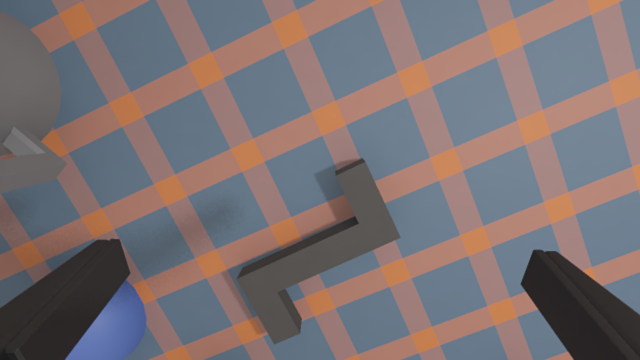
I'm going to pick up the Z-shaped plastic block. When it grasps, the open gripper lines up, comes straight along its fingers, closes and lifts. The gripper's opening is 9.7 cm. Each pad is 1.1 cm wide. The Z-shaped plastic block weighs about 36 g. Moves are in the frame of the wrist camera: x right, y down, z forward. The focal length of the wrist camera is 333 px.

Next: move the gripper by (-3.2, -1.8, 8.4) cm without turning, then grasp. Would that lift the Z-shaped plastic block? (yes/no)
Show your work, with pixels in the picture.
Open fingertips: (159, 180) and (355, 184)
Their height above the table: 3.0 cm
Way in: clear.
Between the pads: nothing. They close 1.5 cm short of it.
Answer: no

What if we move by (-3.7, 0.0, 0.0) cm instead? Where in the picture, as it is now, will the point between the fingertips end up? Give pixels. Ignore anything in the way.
(170, 261)

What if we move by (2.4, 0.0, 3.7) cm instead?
(389, 235)

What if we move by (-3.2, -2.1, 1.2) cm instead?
(210, 174)

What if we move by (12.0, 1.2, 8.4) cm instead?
(564, 243)

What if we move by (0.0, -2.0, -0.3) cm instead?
(324, 176)

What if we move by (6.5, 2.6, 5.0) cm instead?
(488, 295)

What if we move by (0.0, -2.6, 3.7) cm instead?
(322, 163)
